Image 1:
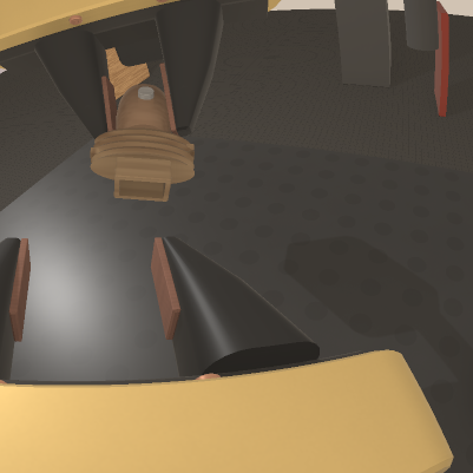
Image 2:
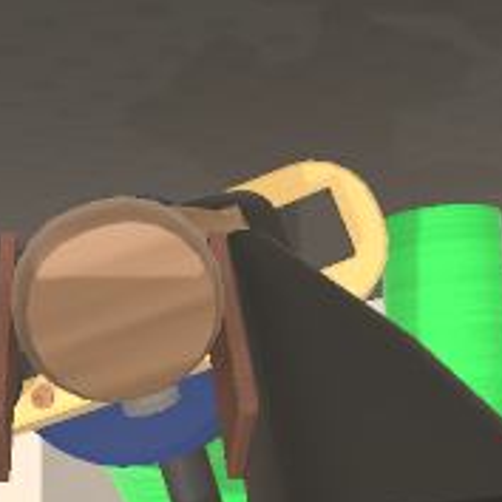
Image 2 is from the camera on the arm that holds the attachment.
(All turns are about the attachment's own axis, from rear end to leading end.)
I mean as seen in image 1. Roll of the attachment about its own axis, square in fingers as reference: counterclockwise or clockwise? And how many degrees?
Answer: 18 degrees clockwise

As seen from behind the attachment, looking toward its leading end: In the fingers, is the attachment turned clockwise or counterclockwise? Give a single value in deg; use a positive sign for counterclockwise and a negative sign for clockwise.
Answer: 18

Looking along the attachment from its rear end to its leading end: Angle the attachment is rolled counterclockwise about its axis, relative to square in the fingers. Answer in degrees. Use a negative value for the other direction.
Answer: 18
